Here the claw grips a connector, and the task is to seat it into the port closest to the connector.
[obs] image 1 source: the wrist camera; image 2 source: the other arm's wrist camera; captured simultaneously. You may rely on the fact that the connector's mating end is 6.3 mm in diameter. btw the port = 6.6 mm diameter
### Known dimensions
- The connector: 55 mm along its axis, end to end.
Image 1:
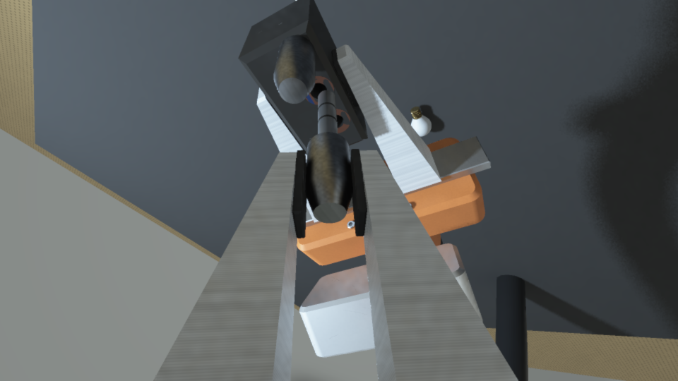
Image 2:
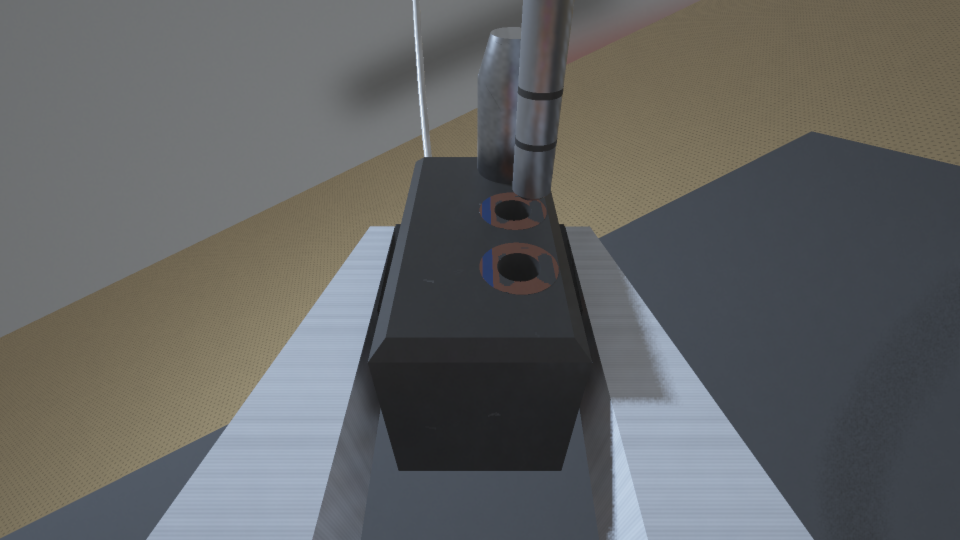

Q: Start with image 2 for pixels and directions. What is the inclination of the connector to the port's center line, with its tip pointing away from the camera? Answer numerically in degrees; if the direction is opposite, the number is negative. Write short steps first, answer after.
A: Tip at (531, 193)
20 mm back along its center line: (542, 66)
If it were straight, that would be at (542, 66)
The difference has a component of 0.0 px nearer to the camera
At about 2.2 px/mm, that's 0.0 / 2.2 = 0.0 mm
Its tail end leans asin(0.0 / 20) = 0° that way
Answer: 0
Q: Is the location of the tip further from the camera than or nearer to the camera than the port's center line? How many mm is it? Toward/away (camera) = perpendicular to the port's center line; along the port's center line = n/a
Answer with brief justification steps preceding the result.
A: Image 2: tip at (531, 193), port at (512, 210)
Image 1: tip at (326, 96), port at (318, 91)
Let g be the gap along the axis, d the offset away from image 2's camera, and s the offset to the right in image 2
s ≈ 2.9 mm
In image 2 it looks 2.9 mm out along the axis: 0.84 g + 0.55 d - 0.01 s = 2.9
In image 1 it looks 1.9 mm out along the axis: 0.49 g - 0.81 d - 0.33 s = 1.9
Solving: g = 4.2 mm, d = -1.0 mm
Answer: 1.0 mm nearer
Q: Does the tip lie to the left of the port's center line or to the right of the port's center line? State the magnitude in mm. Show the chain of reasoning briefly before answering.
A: Tip at (531, 193), port at (512, 210)
Gap along the axis ≈ 4.2 mm
Pushed straight in, it lands at (529, 214)
Its miss has a component of 16.4 px to the right
Scale that way ≈ 5.74 px/mm
Offset = 16.4 / 5.74 = 2.9 mm
Answer: 2.9 mm right
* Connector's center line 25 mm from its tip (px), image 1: (327, 138)
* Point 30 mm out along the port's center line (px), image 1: (318, 140)
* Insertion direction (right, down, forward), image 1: [-0.04, -0.73, 0.68]
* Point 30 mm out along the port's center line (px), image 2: (524, 15)
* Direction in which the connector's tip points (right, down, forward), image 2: [0.00, 0.75, 0.66]
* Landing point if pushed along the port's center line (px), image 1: (326, 90)
